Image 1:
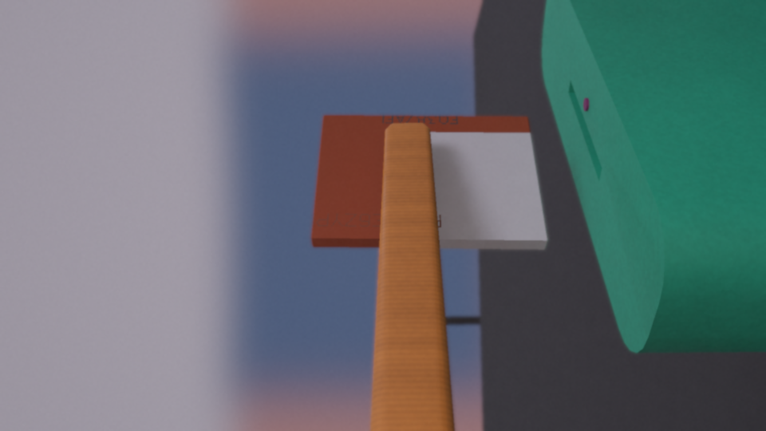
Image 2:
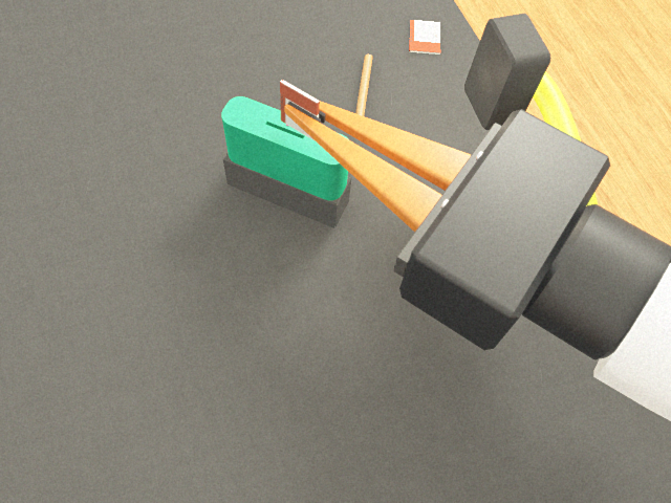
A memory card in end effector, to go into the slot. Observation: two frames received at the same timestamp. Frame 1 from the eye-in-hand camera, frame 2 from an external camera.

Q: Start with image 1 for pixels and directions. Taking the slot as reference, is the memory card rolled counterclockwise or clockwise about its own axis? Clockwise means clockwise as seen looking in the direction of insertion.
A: clockwise

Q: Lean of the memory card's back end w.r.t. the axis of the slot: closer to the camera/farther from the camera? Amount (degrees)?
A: closer, 1°

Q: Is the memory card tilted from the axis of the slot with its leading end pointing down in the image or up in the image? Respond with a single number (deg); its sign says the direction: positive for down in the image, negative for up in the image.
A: 2

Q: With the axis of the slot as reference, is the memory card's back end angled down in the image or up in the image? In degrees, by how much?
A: up, 2°

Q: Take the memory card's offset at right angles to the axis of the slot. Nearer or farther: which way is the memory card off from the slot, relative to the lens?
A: Nearer

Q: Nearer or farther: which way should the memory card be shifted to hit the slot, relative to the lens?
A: Farther

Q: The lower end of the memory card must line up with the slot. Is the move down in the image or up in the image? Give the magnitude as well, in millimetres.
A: up, 7.6 mm

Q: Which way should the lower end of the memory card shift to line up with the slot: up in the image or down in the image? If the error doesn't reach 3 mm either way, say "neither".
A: up
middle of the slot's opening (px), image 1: (583,126)
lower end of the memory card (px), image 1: (536,178)
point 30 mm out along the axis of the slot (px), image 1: (389,130)
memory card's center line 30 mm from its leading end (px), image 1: (331,176)
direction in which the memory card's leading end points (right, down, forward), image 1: [1.00, 0.01, -0.01]
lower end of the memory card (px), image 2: (298,130)
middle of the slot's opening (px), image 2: (285,130)
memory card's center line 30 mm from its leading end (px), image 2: (299,93)
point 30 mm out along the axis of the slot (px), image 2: (283,96)
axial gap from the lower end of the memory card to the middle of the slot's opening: 8.4 mm
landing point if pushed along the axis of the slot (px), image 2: (299,138)
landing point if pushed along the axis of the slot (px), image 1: (594,177)
